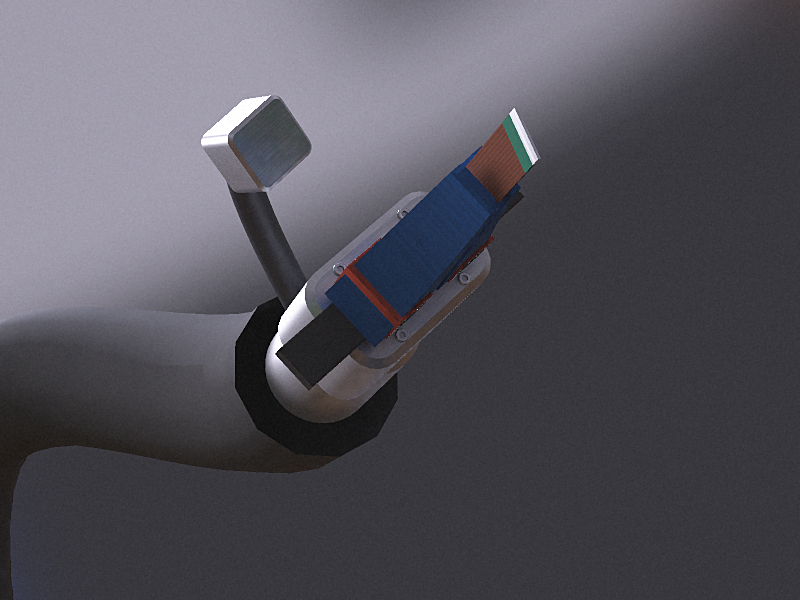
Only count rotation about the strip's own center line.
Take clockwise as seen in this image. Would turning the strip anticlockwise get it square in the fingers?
yes
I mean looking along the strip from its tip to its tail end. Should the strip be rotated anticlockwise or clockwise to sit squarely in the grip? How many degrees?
anticlockwise, 21.6°
